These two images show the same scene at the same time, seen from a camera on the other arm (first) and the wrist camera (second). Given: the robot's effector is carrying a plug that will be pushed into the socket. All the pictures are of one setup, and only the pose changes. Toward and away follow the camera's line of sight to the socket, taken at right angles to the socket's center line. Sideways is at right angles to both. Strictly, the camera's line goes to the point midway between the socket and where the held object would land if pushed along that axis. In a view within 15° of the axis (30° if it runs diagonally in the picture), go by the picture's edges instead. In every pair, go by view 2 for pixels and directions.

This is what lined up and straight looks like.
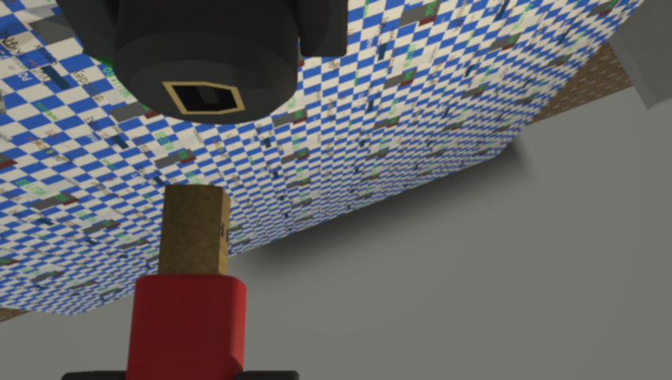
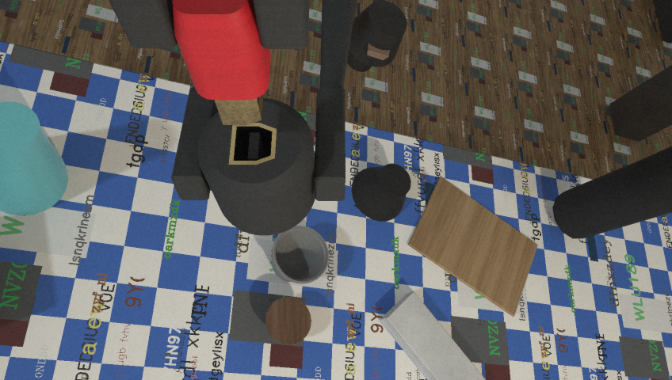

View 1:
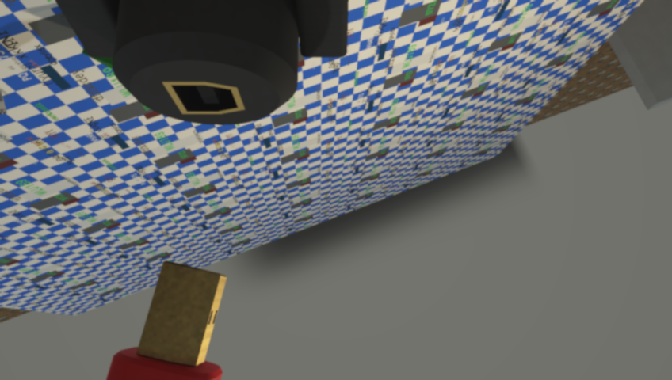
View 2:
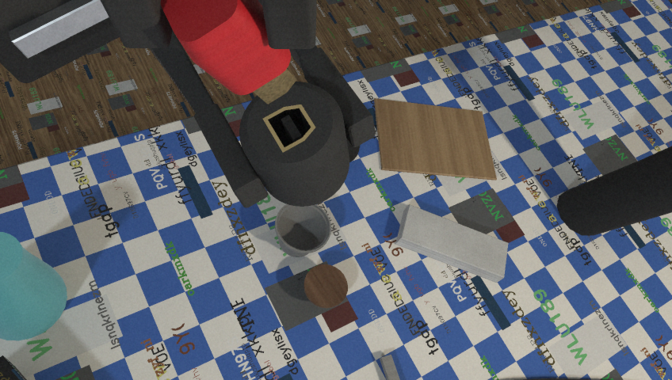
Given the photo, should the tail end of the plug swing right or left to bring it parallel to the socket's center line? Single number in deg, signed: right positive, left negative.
+12

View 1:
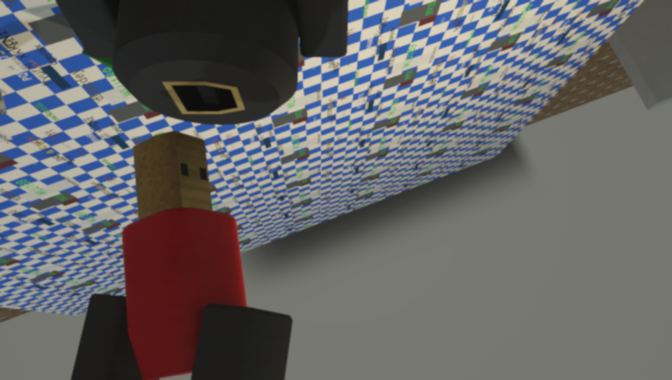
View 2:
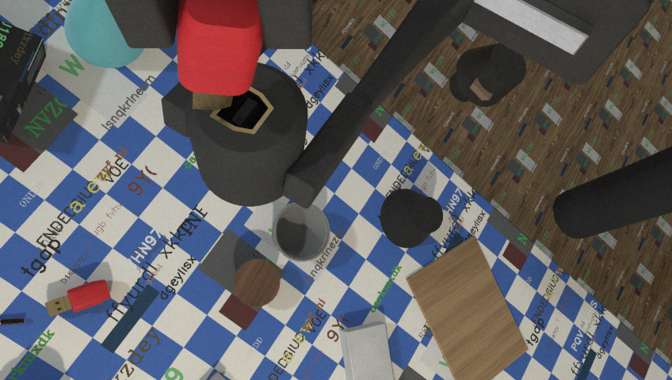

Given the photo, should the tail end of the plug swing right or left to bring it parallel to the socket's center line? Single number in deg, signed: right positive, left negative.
-8

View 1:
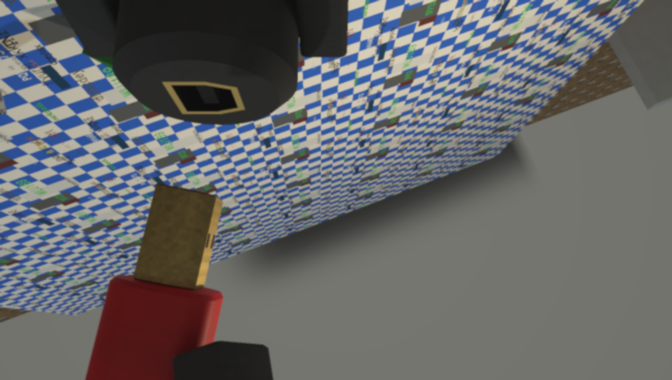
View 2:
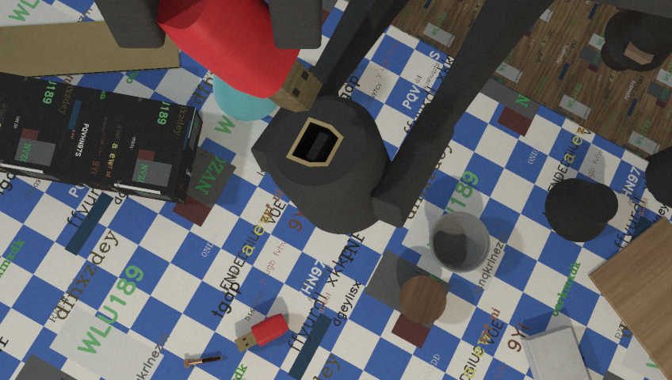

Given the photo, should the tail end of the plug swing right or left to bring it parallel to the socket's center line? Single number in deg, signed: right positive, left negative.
+13

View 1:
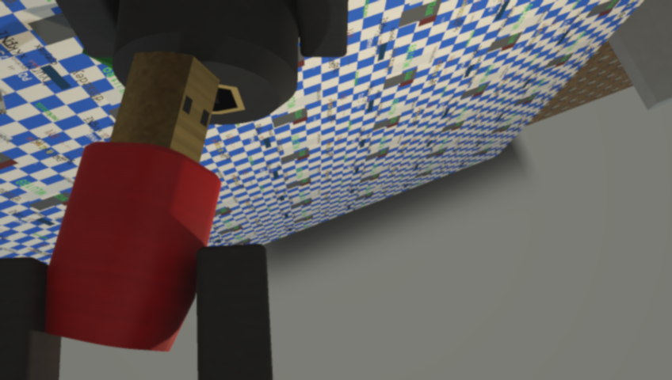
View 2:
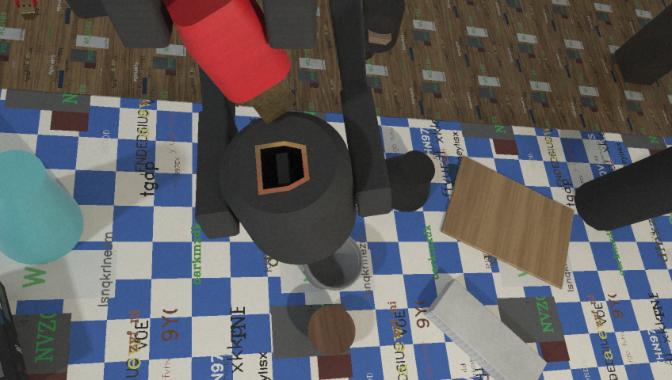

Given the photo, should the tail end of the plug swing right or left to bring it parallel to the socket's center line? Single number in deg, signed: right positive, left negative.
+10

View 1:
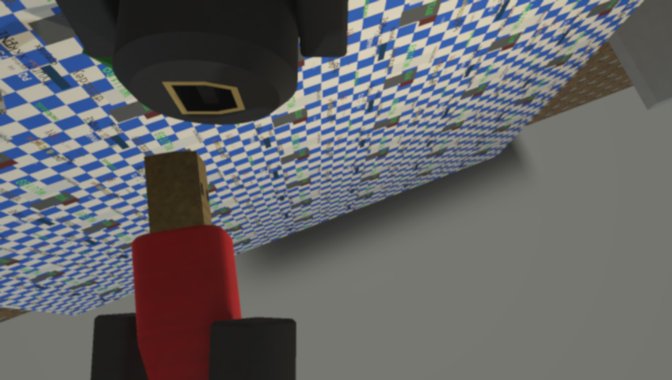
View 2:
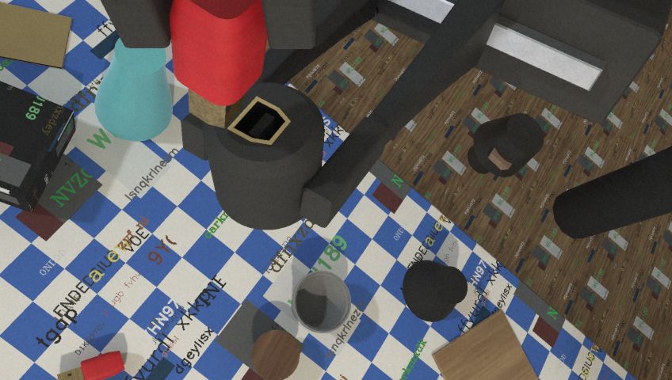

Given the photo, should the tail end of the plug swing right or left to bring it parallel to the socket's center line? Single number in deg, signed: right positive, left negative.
-7
